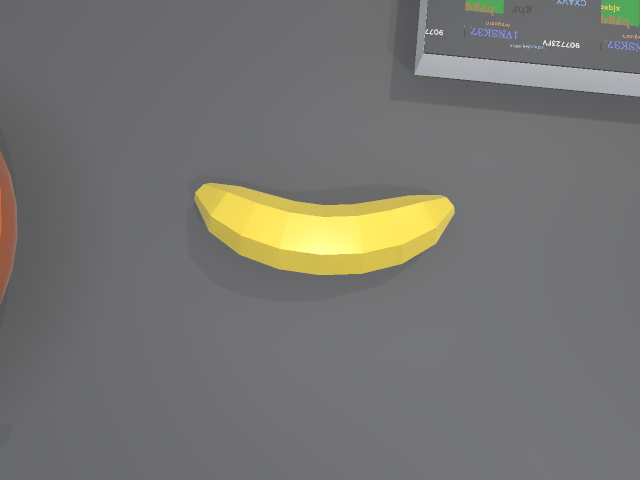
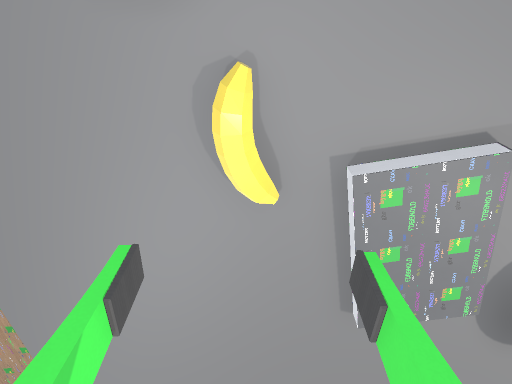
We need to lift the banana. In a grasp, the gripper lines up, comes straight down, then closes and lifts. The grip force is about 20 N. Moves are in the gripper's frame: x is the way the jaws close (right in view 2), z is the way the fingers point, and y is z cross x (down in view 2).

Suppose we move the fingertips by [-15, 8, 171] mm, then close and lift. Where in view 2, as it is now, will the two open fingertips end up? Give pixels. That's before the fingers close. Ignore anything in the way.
[189, 125] and [276, 128]

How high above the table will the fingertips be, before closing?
5 mm

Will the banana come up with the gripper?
Yes.

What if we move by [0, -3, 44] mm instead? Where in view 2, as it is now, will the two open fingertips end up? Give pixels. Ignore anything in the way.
[172, 188] and [329, 193]

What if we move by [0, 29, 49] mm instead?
[179, 240] and [316, 244]

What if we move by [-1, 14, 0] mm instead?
[145, 291] and [343, 297]

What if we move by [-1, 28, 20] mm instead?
[161, 280] and [325, 284]

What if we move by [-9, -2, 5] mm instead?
[119, 246] and [324, 252]

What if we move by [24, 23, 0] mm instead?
[216, 311] and [405, 316]

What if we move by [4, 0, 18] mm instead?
[166, 229] and [349, 234]
